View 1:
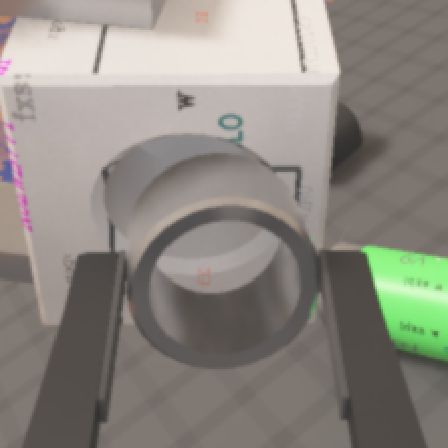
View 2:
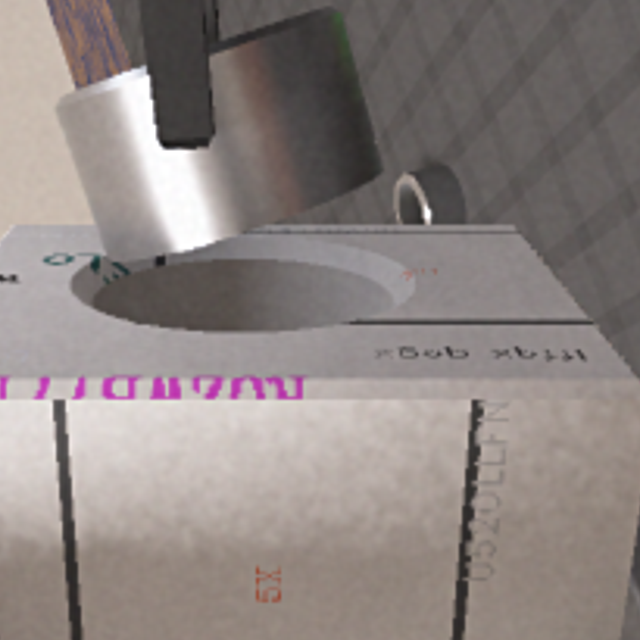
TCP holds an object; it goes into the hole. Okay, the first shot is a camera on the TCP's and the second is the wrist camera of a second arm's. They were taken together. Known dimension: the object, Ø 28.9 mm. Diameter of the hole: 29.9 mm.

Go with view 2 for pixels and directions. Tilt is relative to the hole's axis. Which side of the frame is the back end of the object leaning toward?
Left
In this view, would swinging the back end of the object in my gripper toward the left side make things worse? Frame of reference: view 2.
Yes
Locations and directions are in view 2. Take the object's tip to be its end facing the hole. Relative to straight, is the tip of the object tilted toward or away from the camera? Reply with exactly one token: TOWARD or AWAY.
TOWARD
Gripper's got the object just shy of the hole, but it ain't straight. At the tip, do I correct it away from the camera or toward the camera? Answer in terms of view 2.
Away
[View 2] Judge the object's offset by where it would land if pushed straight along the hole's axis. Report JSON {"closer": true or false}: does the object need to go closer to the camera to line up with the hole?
{"closer": true}
